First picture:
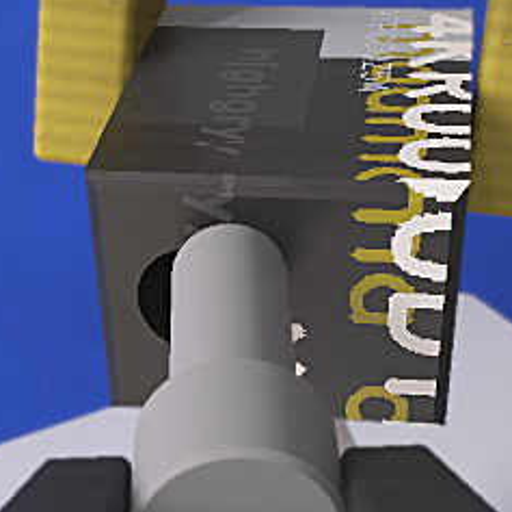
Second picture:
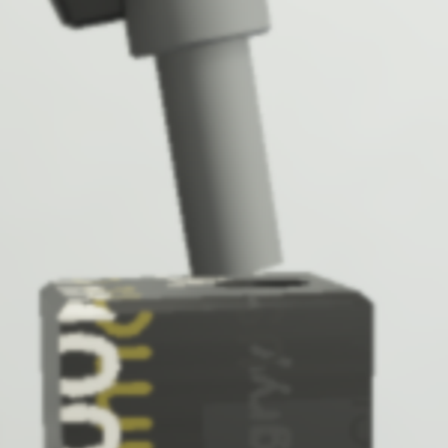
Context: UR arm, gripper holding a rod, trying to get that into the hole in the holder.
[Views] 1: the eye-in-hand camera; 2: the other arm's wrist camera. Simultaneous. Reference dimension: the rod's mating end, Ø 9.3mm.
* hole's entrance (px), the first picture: (194, 301)
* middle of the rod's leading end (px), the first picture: (229, 276)
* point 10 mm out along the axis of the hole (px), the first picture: (174, 368)
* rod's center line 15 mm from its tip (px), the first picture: (233, 381)
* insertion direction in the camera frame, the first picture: [0.14, -0.68, 0.72]
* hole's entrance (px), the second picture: (261, 283)
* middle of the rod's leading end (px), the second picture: (236, 269)
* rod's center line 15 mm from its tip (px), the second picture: (212, 118)
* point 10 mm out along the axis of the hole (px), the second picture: (261, 184)
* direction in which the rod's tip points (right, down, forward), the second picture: [0.19, 0.96, 0.22]
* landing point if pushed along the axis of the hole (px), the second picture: (236, 288)
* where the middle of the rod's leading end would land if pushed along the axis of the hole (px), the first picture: (232, 264)

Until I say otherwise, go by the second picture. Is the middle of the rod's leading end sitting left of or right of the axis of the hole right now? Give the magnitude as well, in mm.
2.5 mm left

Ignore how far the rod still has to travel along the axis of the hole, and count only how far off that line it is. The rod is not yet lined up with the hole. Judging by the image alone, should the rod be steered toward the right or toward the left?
Toward the right

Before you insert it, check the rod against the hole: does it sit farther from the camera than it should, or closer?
Closer

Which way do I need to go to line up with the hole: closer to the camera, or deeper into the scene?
Deeper into the scene.

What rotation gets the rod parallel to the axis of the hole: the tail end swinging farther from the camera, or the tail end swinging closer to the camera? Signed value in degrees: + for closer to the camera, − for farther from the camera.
-2

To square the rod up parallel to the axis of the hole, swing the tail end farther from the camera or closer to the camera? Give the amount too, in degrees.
2° farther
